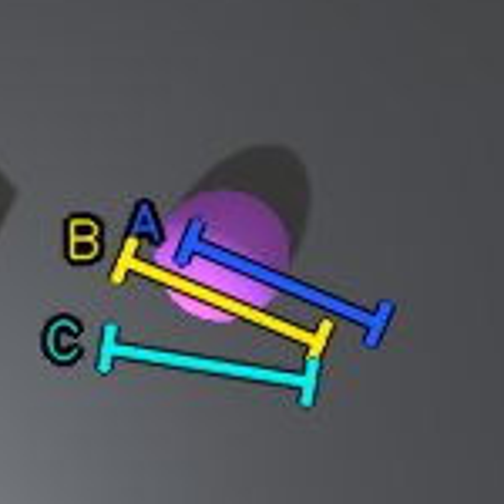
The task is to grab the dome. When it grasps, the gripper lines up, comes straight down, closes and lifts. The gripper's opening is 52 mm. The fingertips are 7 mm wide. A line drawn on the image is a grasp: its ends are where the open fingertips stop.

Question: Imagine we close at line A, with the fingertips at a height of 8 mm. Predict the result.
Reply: A finger hits the dome on the way in.
